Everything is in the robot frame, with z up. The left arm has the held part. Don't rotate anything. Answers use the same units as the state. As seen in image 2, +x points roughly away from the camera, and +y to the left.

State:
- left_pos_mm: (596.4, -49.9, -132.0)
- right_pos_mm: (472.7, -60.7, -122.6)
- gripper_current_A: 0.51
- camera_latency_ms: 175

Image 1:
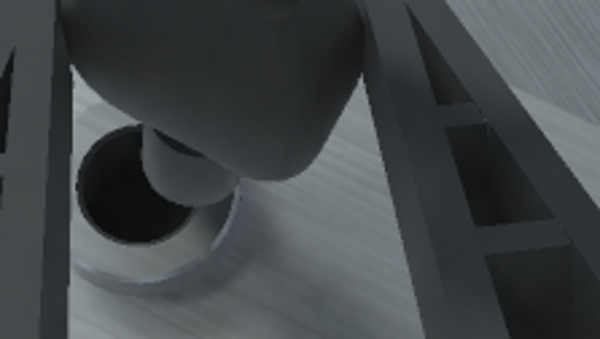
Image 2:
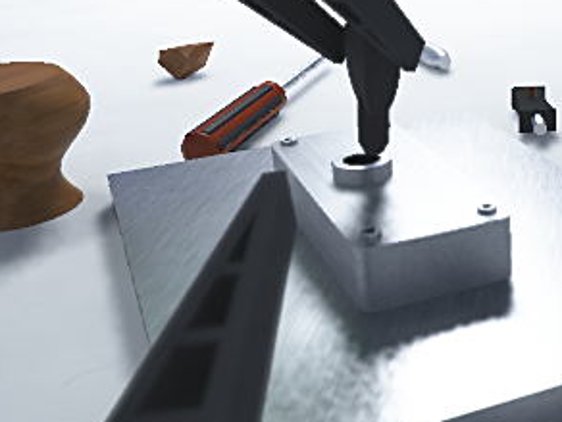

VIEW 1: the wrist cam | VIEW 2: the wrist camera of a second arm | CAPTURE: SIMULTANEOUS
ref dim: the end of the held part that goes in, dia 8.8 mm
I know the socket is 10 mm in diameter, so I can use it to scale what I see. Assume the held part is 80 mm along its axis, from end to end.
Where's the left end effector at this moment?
(596.4, -49.9, -132.0)

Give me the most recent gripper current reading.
0.51 A
